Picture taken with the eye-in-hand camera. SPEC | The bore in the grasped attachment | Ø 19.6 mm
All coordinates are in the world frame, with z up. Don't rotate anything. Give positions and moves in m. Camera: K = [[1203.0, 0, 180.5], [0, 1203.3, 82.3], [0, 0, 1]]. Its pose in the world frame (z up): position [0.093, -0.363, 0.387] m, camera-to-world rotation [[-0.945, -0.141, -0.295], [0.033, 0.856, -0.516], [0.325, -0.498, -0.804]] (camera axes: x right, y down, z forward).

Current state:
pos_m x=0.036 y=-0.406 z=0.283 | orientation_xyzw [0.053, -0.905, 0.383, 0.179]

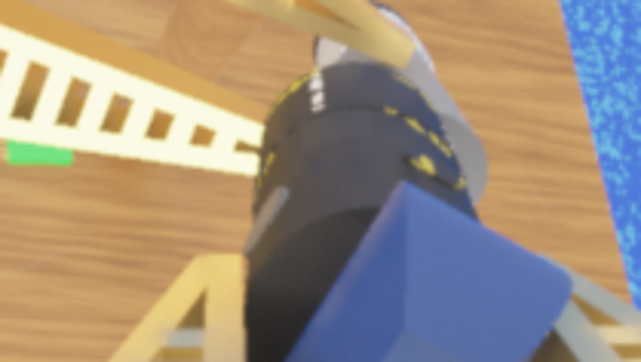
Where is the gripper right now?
x=0.036 y=-0.406 z=0.283
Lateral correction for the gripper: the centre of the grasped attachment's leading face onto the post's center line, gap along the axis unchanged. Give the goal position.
x=0.025 y=-0.403 z=0.284
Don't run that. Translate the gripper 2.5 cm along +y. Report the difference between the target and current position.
x=0.000 y=0.025 z=0.000
